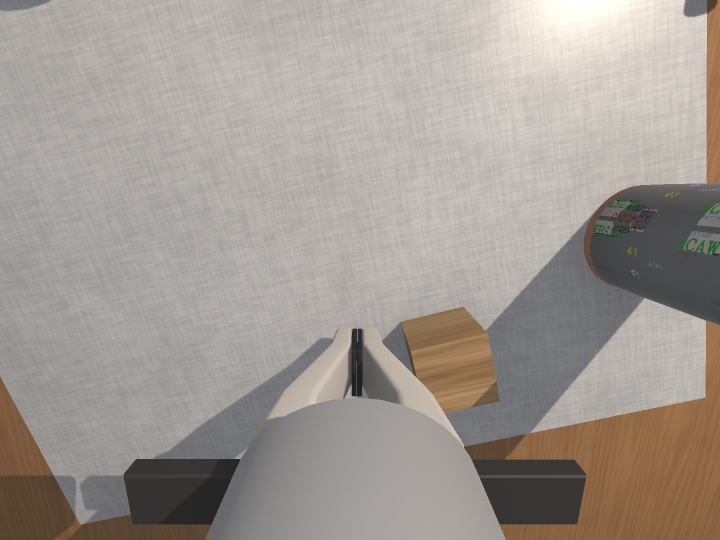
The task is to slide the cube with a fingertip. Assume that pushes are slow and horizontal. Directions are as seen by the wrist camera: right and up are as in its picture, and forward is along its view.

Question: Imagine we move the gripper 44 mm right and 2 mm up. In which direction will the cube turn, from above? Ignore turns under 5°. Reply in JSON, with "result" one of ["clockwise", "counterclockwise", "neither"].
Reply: {"result": "clockwise"}
